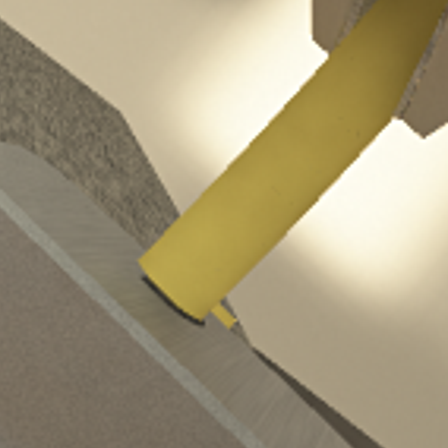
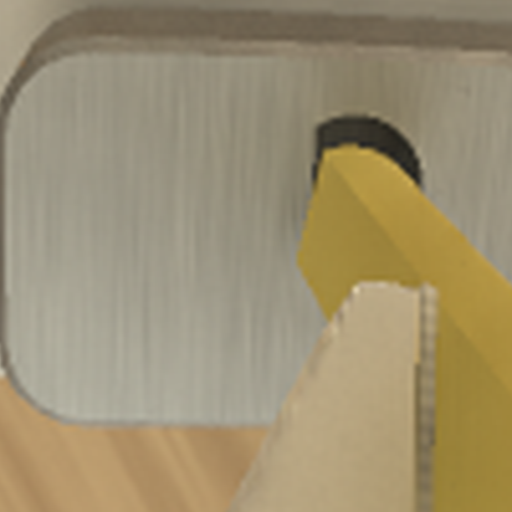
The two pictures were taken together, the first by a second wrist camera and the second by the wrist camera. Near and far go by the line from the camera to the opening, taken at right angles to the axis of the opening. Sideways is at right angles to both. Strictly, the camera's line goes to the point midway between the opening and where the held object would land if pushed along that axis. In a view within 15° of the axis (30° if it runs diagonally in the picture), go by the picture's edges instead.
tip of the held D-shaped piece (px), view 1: (169, 284)
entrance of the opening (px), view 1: (169, 293)
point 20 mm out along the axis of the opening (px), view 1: (248, 203)
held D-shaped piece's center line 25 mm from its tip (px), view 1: (276, 174)
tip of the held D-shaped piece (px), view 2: (347, 214)
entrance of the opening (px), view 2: (352, 184)
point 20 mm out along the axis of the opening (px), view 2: (377, 230)
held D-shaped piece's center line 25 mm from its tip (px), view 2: (394, 280)
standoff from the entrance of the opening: 1.7 mm
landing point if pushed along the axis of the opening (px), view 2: (345, 210)
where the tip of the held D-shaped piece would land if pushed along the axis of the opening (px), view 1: (162, 292)
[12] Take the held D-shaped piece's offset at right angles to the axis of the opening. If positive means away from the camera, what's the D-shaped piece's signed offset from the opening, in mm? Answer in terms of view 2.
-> +2.5 mm
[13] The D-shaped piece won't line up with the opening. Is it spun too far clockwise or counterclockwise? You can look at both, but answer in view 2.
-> It's spun 11.4° too far clockwise.
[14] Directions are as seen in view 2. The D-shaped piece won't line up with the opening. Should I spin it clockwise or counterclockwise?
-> Spin it 11.4° counterclockwise.
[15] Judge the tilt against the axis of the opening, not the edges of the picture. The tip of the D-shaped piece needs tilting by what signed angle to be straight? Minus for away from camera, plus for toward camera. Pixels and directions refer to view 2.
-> -1.6°
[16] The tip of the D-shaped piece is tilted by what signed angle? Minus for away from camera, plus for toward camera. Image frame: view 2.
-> +1.6°
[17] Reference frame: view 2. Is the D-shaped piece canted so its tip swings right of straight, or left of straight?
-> Left
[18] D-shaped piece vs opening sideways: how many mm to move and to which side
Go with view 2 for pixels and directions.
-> 2.1 mm, right
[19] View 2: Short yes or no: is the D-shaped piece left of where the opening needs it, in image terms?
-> Yes
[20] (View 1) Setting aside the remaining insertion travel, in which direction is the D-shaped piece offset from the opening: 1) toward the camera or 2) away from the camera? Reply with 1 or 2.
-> 1
